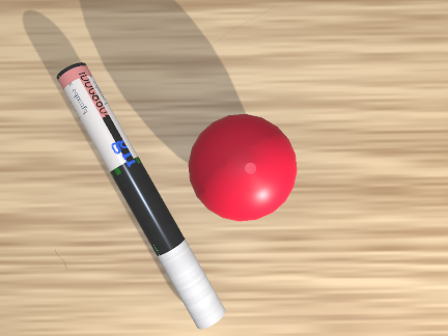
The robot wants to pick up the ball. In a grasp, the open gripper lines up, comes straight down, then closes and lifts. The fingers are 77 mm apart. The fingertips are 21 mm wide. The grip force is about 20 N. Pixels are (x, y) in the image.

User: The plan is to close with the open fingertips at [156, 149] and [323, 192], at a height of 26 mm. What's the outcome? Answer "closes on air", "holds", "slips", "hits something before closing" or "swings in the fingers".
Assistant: holds
